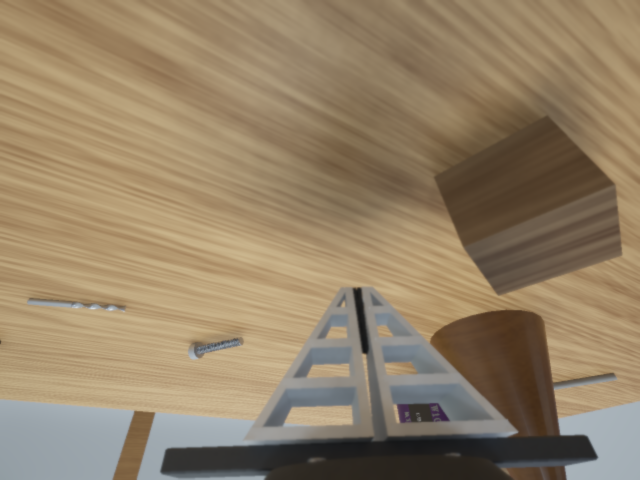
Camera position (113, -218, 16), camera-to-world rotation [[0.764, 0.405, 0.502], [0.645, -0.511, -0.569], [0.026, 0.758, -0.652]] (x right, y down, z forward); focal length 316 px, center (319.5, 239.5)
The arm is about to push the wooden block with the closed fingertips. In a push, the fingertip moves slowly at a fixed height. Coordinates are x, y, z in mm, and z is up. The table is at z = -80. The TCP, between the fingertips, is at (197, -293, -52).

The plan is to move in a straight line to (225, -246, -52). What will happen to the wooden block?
It slides, and turns counterclockwise by about 25° (seen from above).

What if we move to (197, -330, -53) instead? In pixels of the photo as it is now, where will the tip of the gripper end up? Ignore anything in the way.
(301, 321)

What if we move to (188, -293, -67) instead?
(337, 253)
